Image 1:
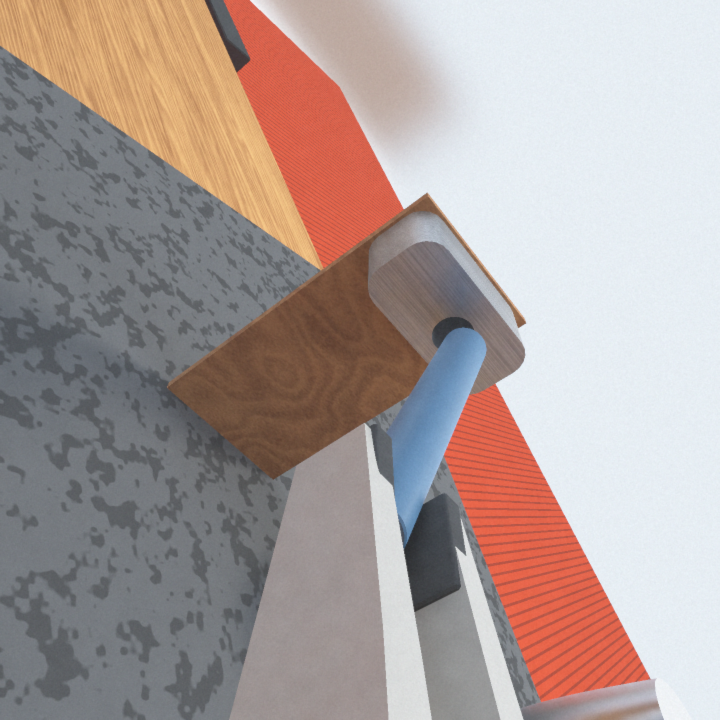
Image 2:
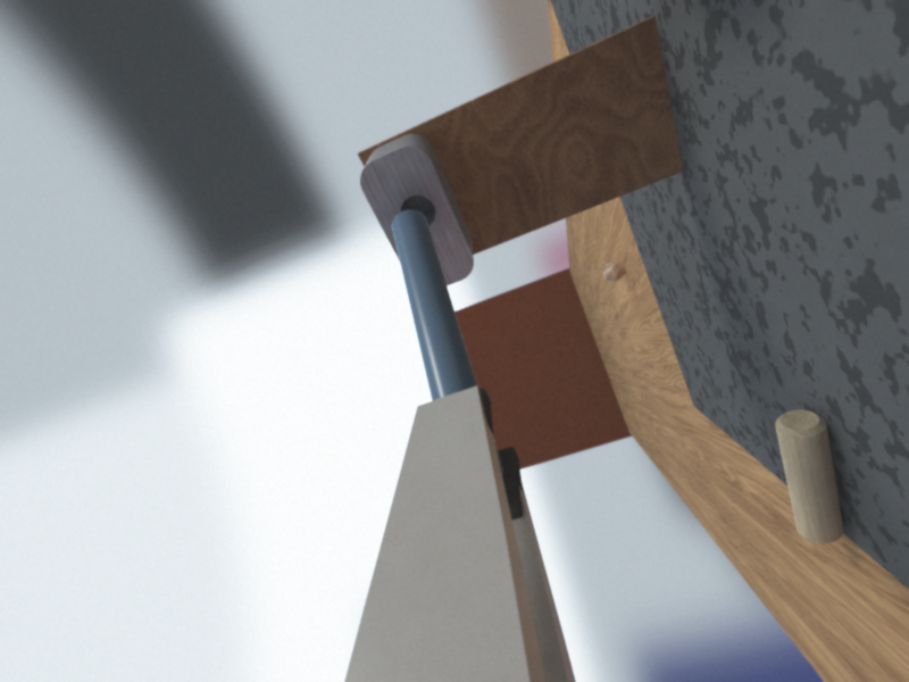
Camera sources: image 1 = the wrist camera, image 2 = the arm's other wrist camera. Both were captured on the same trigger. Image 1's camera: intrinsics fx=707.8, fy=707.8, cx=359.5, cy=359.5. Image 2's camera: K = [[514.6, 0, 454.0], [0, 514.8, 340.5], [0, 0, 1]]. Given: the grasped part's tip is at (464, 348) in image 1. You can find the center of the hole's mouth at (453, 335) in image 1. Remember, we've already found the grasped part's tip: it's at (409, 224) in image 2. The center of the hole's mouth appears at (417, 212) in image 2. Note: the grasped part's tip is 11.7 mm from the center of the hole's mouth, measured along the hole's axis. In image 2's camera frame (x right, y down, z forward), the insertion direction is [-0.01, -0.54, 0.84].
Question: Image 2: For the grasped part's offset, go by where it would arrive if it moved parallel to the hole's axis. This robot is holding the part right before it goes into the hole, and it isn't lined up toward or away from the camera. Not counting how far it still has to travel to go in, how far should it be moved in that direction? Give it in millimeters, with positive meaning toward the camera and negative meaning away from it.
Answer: +1.7 mm

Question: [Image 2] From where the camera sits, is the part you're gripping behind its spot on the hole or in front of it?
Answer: Behind

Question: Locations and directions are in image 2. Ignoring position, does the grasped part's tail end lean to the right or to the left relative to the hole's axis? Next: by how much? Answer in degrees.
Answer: 15 deg right

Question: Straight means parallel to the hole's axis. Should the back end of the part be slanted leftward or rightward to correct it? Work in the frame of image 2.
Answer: It should be slanted leftward.

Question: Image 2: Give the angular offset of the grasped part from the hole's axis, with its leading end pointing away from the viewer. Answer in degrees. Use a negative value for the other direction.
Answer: -14

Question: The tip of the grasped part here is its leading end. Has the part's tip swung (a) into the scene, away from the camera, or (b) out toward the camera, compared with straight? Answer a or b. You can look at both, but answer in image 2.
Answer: b

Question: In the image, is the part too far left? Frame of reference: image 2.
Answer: Yes

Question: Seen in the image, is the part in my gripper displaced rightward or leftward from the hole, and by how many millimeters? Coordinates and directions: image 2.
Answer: Leftward, 2.6 mm

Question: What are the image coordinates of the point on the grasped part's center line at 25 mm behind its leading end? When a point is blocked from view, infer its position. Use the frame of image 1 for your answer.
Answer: (451, 373)

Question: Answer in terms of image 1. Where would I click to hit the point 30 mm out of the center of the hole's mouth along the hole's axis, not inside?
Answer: (462, 384)

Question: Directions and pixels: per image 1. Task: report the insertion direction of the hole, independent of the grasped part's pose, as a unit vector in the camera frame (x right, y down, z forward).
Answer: [0.02, -0.55, 0.84]

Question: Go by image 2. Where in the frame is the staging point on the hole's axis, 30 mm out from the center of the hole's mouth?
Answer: (413, 238)

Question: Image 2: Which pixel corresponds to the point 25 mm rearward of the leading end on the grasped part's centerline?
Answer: (420, 264)

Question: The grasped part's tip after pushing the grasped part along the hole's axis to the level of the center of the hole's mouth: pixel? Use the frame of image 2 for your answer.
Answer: (411, 215)

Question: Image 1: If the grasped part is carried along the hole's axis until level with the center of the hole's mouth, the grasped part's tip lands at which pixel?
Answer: (460, 331)

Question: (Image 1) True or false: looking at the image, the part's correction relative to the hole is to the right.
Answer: False
